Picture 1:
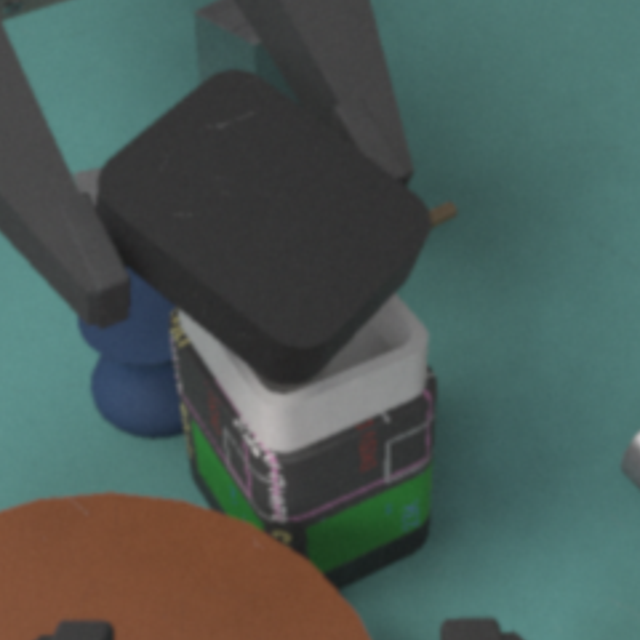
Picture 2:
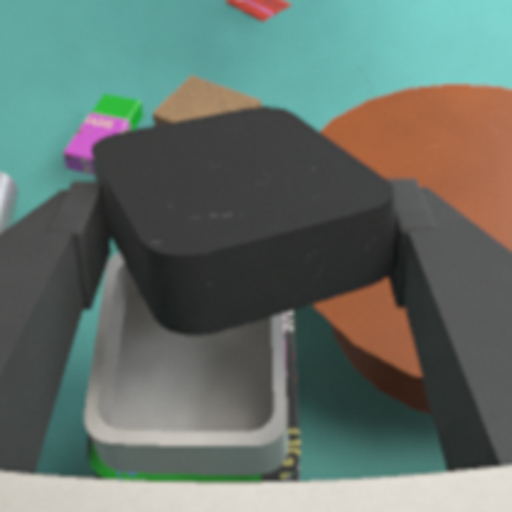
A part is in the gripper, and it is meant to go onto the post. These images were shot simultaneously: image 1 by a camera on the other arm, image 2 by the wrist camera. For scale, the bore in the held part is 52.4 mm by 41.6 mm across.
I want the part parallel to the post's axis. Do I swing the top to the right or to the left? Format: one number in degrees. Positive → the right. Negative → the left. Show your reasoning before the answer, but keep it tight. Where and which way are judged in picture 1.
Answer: Leading end at (255, 243)
10 mm back along its center line: (262, 215)
If it were straight, that would be at (252, 204)
The difference has a component of 9.2 px to the right
At about 5.18 px/mm, that's 9.2 / 5.18 = 1.8 mm
Its top leans asin(1.8 / 10) = 10° that way, so its leading end points to the left
Answer: -10
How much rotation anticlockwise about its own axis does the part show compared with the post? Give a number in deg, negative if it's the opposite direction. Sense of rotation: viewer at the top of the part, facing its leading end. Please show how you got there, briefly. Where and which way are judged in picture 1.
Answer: Across its leading end, its midline runs from (153, 162) to (363, 327)
Matched to the post, that would run from (198, 139) to (318, 356)
So it's rolled about 24° anticlockwise
Answer: 24
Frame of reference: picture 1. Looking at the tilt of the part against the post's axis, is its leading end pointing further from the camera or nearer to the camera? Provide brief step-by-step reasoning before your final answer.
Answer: Leading end at (255, 243)
10 mm back along its center line: (262, 215)
If it were straight, that would be at (252, 204)
The difference has a component of 9.2 px nearer to the camera
At about 3.3 px/mm, that's 9.2 / 3.3 = 2.8 mm
Its top leans asin(2.8 / 10) = 16° that way, so its leading end points further from the camera
Answer: further
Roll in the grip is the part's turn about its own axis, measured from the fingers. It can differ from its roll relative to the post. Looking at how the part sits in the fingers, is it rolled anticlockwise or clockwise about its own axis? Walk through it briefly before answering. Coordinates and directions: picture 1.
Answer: Across its leading end, its midline runs from (153, 162) to (363, 327)
Square in the fingers, that would run from (197, 139) to (319, 356)
So it's rolled about 23° anticlockwise
Answer: anticlockwise
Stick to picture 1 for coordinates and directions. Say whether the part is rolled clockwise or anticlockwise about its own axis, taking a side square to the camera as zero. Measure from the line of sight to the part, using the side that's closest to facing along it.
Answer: clockwise
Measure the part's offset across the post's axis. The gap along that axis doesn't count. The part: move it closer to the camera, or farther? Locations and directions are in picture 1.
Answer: Farther
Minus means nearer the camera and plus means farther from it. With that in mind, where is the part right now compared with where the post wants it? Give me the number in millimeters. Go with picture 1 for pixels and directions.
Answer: -9.7 mm
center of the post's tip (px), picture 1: (297, 304)
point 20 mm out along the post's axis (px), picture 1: (294, 234)
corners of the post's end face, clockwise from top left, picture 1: (165, 268), (322, 209), (438, 343), (269, 415)
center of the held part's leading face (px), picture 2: (235, 238)
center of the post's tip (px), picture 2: (188, 339)
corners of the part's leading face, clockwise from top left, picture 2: (93, 204), (281, 163), (411, 274), (169, 347)
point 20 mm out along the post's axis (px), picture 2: (178, 282)
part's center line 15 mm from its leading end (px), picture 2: (229, 168)
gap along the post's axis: 26.8 mm
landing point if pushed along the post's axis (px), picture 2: (242, 319)
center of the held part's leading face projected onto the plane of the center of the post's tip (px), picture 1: (262, 338)
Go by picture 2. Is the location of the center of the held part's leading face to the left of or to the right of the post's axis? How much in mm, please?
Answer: right, 12.0 mm
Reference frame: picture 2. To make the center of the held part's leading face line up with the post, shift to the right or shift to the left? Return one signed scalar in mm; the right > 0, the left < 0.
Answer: -12.0
